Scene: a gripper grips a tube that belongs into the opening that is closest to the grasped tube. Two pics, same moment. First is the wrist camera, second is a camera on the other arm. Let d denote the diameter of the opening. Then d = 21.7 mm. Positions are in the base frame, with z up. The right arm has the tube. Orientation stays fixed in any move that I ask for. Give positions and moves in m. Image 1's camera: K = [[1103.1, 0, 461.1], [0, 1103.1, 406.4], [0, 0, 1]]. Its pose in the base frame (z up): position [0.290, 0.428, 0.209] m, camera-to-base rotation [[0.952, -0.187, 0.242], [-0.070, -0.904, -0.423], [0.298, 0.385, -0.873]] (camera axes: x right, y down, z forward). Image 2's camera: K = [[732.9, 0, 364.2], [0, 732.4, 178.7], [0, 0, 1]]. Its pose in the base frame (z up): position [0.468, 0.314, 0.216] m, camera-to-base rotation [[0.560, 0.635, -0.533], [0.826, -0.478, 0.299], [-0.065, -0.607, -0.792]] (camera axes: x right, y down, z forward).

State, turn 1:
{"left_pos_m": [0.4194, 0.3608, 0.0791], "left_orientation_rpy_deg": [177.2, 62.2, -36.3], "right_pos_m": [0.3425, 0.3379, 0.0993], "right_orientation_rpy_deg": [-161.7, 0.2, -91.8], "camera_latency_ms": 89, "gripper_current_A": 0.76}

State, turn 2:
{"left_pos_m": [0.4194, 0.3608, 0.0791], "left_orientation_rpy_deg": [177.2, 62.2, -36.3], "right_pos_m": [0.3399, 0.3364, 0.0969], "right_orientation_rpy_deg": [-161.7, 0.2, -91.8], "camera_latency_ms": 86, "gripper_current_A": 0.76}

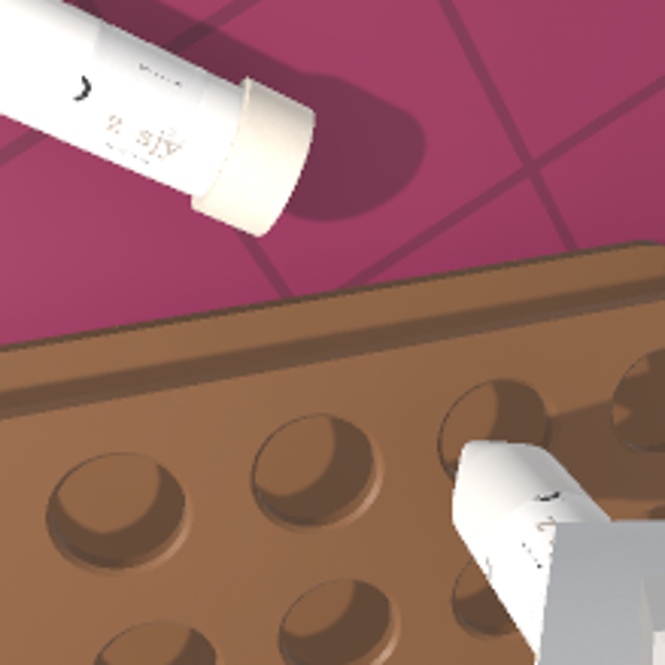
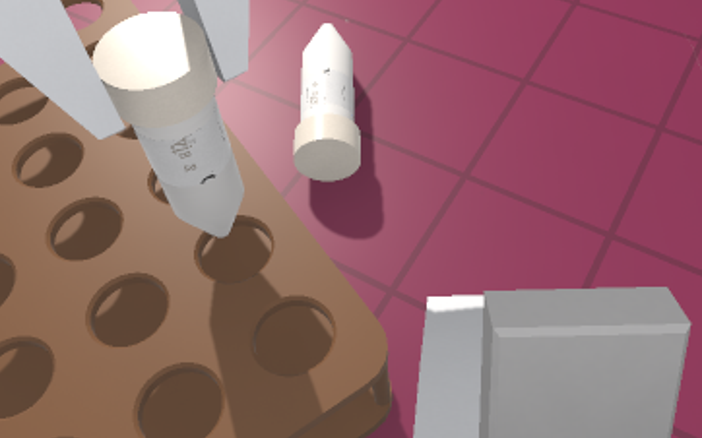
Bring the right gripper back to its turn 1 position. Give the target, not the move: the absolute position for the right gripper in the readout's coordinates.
[0.3425, 0.3379, 0.0993]

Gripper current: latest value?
0.76 A

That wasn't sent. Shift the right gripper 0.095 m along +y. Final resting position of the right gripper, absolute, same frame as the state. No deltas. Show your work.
Now at [0.3399, 0.3364, 0.0969]
Move by [0.0000, 0.0950, 0.0000]
x: 0.3399 + 0.0000 = 0.3399
y: 0.3364 + 0.0950 = 0.4314
z: 0.0969 + 0.0000 = 0.0969
So: [0.3399, 0.4314, 0.0969]
